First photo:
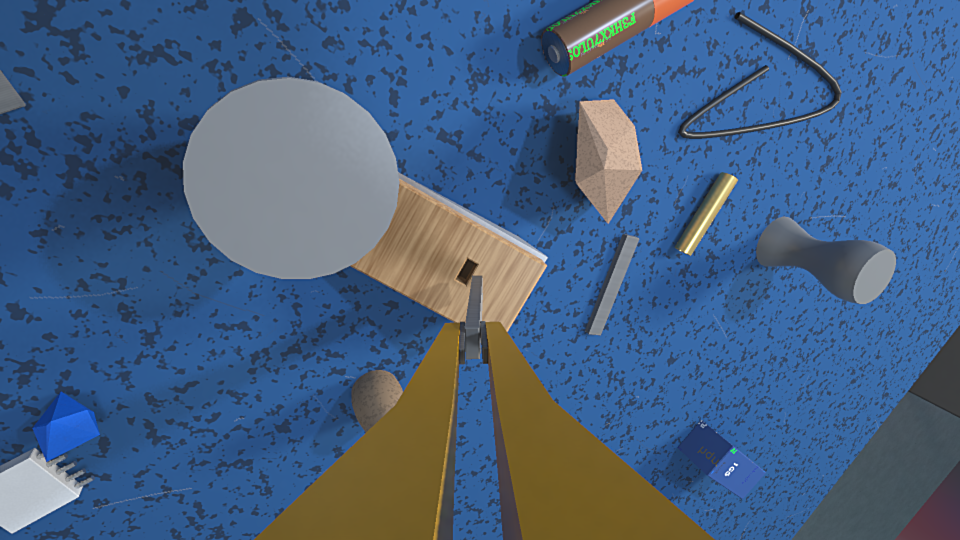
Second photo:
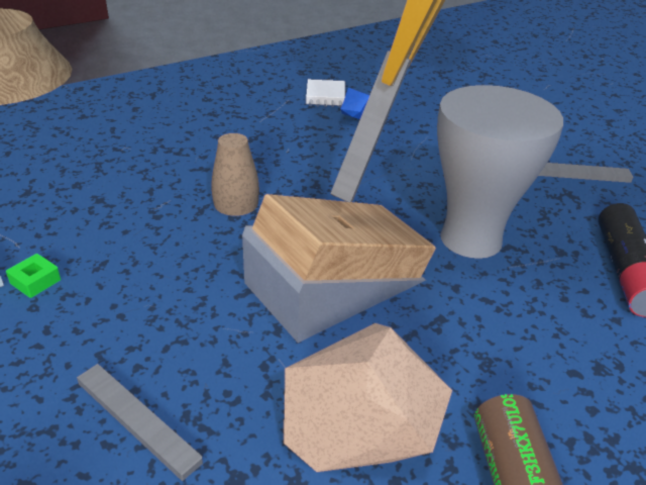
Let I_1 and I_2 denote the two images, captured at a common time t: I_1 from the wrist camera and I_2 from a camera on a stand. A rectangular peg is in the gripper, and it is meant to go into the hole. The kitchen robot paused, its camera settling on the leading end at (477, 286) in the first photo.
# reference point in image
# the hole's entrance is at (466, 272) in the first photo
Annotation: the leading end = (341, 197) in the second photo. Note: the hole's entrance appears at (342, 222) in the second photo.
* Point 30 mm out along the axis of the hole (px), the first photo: (466, 288)
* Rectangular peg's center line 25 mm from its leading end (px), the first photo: (475, 304)
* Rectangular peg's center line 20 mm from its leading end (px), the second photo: (359, 153)
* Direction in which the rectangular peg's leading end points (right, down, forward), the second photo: [-0.36, 0.88, 0.32]
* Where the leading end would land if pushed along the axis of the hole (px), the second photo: (331, 220)
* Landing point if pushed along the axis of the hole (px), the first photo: (477, 280)

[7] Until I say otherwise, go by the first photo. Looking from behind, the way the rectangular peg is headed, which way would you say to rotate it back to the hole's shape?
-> Clockwise.

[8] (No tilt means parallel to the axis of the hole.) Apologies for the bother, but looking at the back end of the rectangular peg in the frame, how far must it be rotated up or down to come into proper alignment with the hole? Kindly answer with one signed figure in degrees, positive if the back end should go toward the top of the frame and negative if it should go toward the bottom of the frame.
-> +2°

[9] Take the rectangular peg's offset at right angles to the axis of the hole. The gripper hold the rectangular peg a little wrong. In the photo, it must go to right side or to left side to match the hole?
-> Left side

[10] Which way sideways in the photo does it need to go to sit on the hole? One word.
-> left

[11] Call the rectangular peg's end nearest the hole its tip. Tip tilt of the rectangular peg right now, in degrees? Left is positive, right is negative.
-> -2°

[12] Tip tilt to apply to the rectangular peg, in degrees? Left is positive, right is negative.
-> +2°

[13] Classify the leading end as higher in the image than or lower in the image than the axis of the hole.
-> Lower

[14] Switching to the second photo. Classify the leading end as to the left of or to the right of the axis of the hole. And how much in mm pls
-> Left, 4.6 mm

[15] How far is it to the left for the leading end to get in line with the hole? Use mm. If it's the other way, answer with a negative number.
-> -4.6
